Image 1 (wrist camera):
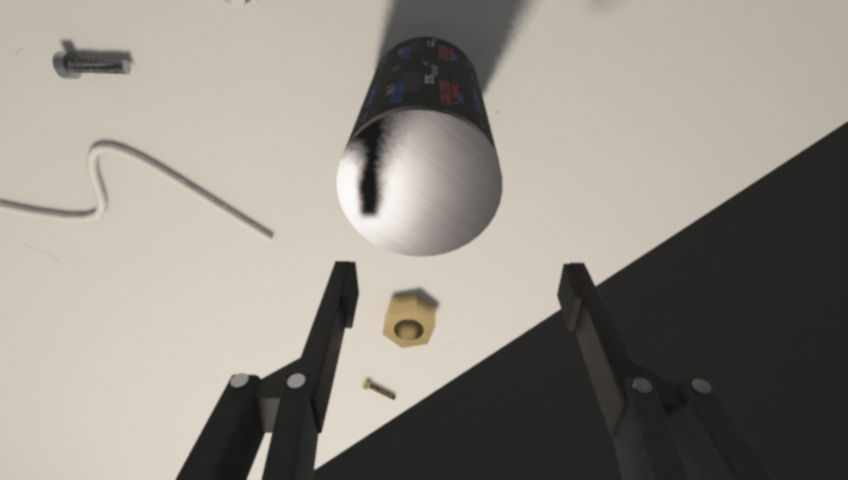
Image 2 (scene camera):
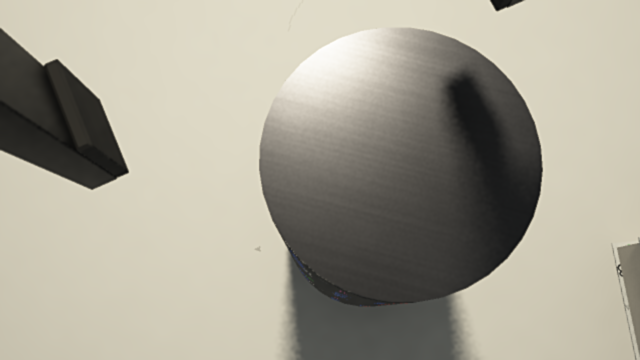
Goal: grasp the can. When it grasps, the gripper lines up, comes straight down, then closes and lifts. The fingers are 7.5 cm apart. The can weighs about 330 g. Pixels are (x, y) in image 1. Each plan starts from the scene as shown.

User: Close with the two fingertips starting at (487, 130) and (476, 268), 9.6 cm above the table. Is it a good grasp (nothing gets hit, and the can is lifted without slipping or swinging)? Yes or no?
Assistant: No

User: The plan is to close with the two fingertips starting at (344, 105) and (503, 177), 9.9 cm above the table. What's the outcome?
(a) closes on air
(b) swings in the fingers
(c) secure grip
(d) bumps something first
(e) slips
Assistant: c

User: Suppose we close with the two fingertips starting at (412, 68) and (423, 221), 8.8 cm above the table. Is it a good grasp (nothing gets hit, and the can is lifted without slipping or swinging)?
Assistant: Yes.

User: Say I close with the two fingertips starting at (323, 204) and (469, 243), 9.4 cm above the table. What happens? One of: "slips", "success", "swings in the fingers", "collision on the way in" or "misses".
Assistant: slips

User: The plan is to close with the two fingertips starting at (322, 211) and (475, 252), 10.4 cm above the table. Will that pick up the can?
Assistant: No

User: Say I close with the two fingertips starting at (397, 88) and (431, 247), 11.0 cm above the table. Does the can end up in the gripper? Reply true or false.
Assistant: true

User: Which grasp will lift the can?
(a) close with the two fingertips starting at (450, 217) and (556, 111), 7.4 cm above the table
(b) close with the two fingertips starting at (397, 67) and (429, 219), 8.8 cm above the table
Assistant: (b)

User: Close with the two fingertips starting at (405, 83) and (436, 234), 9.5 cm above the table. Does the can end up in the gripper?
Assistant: Yes

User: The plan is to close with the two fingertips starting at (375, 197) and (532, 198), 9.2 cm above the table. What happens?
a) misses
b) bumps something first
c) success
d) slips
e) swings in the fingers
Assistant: b

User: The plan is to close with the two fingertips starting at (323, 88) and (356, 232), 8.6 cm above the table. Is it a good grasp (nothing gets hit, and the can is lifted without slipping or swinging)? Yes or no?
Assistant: No
